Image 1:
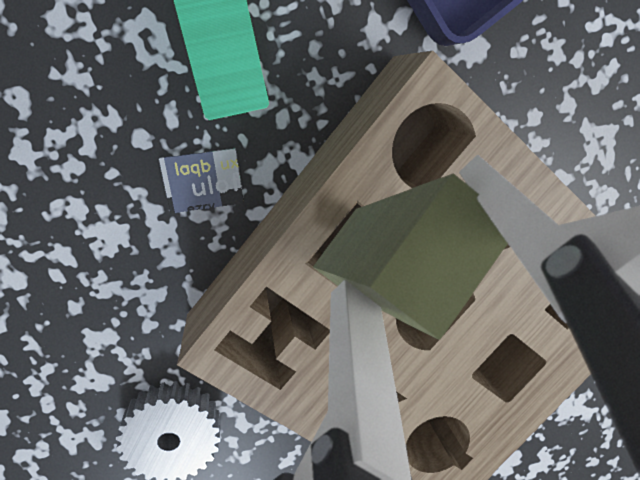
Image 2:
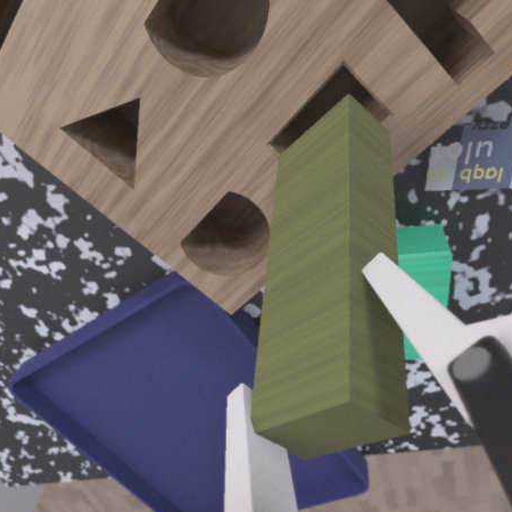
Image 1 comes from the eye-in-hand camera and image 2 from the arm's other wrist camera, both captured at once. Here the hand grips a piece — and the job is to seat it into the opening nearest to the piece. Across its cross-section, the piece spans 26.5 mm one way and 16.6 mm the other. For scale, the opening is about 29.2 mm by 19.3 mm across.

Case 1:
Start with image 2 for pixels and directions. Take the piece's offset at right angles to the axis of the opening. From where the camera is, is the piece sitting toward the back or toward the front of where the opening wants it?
back
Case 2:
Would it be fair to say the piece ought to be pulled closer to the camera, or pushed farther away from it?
pulled
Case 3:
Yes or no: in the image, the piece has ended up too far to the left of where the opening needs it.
No
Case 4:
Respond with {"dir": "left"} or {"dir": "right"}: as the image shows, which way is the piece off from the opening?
{"dir": "right"}
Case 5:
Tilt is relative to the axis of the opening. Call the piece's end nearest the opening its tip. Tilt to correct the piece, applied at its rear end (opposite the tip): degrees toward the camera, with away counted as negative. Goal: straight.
19°
